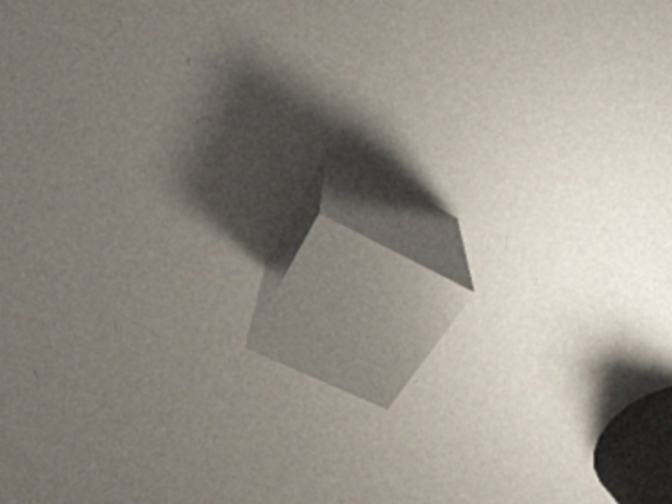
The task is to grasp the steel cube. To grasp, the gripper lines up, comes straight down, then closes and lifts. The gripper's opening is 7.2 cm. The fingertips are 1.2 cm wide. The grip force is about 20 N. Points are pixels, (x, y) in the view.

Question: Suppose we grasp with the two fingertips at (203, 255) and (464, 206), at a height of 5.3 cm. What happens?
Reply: The fingers miss it, and close on air.
